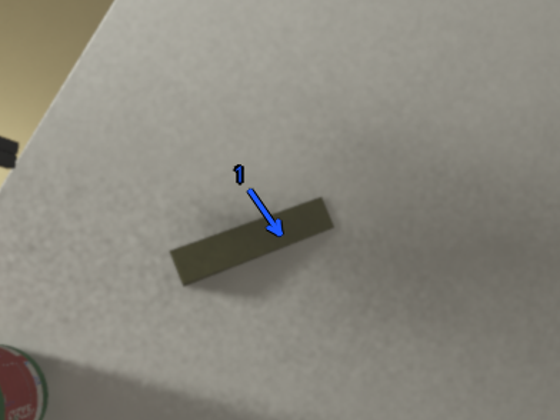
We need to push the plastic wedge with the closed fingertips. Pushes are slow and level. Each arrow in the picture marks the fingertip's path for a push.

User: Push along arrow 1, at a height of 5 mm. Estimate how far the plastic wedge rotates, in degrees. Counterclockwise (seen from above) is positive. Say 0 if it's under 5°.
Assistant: -22
